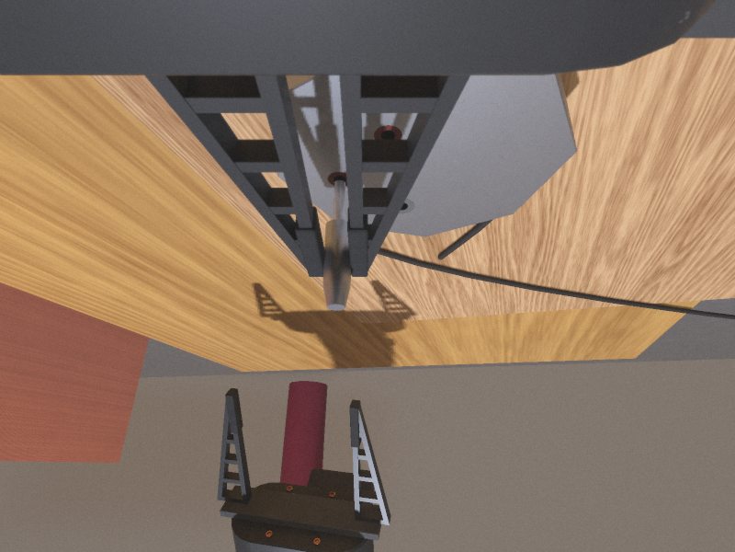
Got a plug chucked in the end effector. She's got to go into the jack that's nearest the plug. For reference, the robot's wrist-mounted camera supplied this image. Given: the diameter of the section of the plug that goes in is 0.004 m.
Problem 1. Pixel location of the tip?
(340, 182)

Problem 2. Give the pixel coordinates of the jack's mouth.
(339, 179)

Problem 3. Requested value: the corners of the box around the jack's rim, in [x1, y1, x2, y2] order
[333, 175, 346, 183]

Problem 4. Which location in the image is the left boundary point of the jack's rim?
(333, 178)

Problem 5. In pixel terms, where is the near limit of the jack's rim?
(340, 175)

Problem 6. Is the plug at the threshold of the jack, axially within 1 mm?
yes

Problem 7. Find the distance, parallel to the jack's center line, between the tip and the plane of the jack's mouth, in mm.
0.2 mm

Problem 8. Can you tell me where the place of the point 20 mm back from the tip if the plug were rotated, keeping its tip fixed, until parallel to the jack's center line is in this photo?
(336, 231)

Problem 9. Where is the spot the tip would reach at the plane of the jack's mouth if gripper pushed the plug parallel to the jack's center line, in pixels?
(340, 181)

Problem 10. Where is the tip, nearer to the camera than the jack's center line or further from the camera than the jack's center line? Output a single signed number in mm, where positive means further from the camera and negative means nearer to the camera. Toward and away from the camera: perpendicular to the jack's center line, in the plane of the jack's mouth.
+1.3

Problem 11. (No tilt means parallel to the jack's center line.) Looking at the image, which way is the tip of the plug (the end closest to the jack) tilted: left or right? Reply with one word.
left

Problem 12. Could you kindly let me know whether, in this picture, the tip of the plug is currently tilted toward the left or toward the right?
The tip is tilted toward the left.

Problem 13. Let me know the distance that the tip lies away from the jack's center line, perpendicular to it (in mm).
1.3
